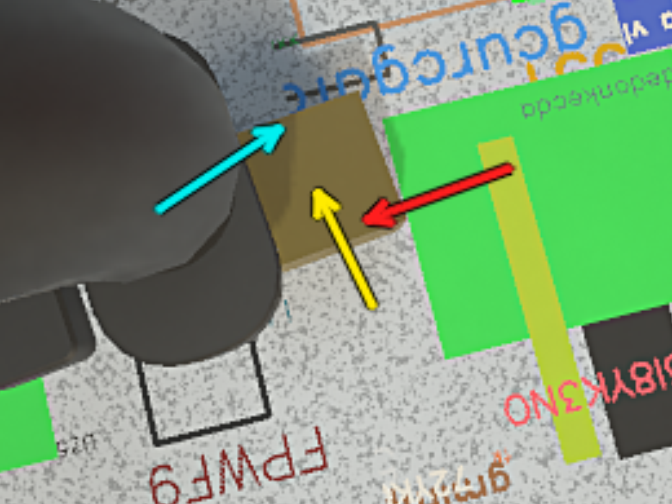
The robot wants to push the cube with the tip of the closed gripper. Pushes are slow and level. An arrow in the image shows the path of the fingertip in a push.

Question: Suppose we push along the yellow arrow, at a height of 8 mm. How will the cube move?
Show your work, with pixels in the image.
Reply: The push goes from [372, 305] to [317, 192].
In the image, it goes mostly up.
The center of mass is at [317, 185]. Projected to the push's height, it's at [316, 190].
The push's line passes through the center of mass.
Pushing up, through the center of mass, slides it with almost no turn.
Answer: It slides along with almost no turn.
